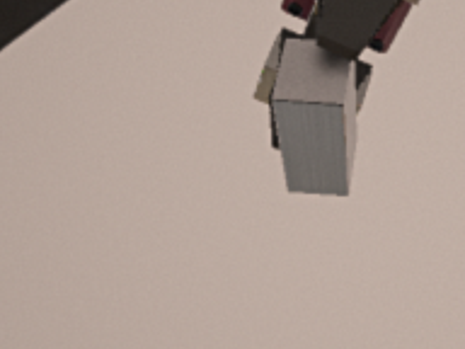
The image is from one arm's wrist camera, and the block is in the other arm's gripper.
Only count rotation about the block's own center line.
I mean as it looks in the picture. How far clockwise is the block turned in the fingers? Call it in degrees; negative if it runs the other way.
-20

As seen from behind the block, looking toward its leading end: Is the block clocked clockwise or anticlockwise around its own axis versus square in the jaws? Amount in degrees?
20° clockwise
